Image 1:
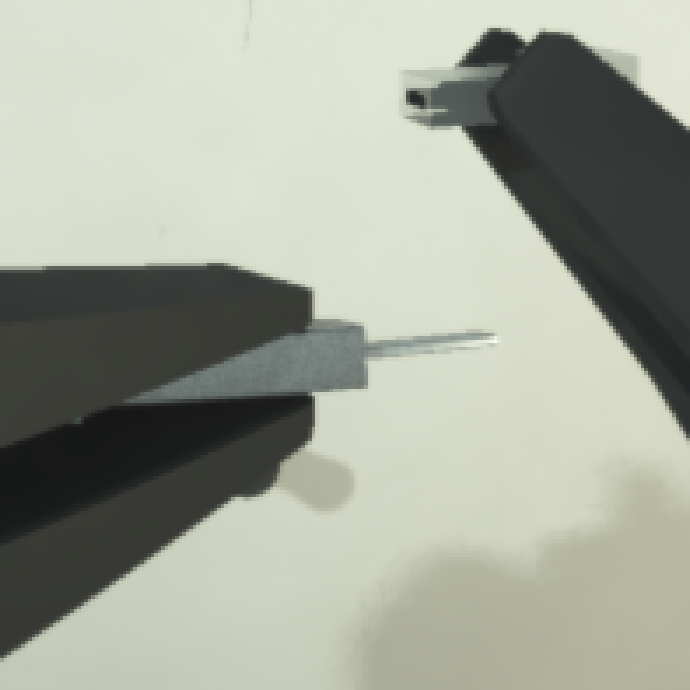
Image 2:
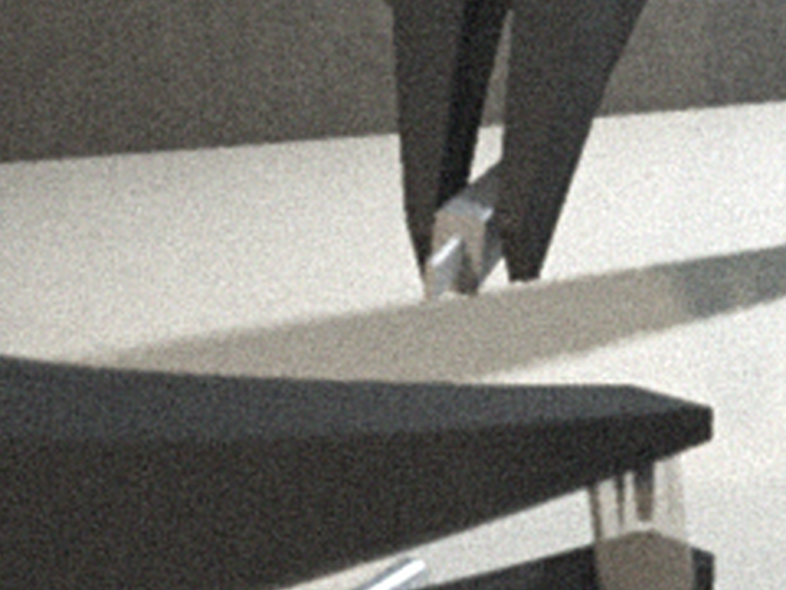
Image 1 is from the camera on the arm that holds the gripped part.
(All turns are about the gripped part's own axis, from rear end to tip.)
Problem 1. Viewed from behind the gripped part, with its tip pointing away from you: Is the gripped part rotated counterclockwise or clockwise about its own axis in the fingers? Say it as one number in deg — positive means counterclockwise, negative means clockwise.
14

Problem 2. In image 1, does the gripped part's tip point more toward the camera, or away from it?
Away

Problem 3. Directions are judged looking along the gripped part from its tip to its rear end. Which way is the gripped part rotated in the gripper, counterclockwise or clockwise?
Clockwise

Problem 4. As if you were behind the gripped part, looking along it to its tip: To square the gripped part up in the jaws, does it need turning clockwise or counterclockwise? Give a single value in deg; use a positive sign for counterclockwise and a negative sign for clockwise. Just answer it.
-14

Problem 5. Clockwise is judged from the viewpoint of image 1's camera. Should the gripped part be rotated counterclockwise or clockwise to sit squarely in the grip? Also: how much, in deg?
Clockwise, 14°
